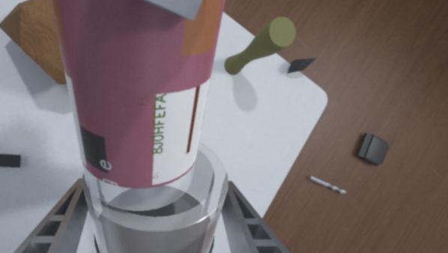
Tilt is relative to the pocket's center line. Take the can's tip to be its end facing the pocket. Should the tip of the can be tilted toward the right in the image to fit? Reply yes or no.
yes
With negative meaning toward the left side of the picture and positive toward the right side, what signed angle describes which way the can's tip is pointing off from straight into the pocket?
-2°
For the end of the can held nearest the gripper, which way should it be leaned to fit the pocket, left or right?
left
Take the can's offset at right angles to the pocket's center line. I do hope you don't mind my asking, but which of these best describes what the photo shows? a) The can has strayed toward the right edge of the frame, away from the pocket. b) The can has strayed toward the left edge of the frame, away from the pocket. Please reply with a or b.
b
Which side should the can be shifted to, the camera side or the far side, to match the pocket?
The far side, 3.2 mm.
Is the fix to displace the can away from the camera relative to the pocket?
Yes
